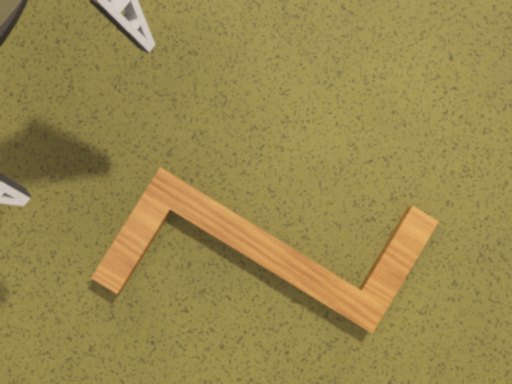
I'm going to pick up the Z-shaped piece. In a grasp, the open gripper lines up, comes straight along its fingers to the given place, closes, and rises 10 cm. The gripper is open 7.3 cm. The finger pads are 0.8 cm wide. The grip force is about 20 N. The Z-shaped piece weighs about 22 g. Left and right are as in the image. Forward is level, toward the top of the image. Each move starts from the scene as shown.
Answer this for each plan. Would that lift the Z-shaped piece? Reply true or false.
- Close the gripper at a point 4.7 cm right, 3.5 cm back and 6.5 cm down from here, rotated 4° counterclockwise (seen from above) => true
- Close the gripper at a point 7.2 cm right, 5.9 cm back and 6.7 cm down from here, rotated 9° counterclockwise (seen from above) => true
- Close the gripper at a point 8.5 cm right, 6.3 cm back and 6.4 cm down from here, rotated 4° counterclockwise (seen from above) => true
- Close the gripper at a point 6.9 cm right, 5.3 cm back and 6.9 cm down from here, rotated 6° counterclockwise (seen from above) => true
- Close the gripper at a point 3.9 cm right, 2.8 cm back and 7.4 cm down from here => false
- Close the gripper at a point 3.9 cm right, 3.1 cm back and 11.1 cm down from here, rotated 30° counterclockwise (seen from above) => false
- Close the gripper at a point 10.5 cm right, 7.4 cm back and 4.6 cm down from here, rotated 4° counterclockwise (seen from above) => false
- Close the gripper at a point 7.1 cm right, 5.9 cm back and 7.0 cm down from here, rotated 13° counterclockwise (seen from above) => true
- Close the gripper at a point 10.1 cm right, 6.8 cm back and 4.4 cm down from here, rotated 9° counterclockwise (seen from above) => false
